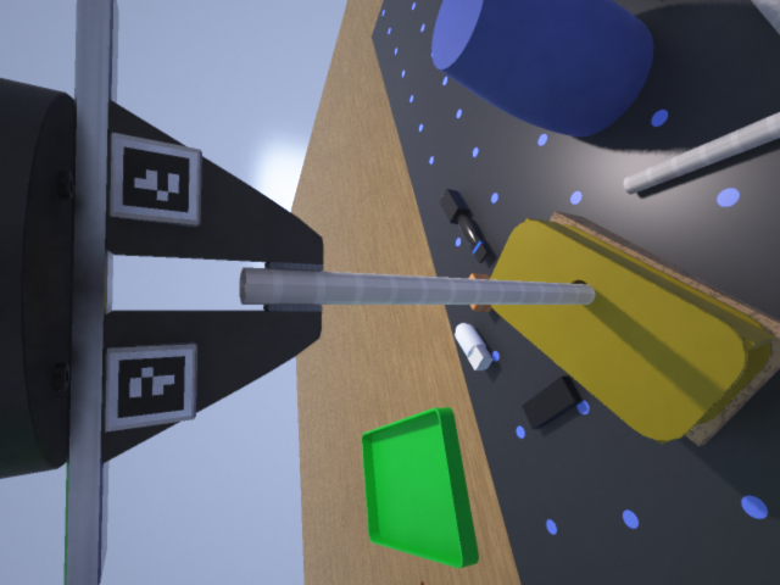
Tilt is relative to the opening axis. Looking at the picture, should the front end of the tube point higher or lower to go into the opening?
higher
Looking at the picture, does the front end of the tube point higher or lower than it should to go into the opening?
lower
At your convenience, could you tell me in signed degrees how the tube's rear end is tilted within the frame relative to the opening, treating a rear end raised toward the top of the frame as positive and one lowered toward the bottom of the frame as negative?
+3°
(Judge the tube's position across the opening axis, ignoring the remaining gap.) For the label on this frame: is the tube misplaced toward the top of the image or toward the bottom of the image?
Bottom
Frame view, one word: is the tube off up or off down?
down
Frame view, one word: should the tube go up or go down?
up
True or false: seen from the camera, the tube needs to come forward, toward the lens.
False
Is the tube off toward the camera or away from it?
toward
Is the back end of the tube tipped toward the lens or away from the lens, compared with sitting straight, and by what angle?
Away from the lens, 2°
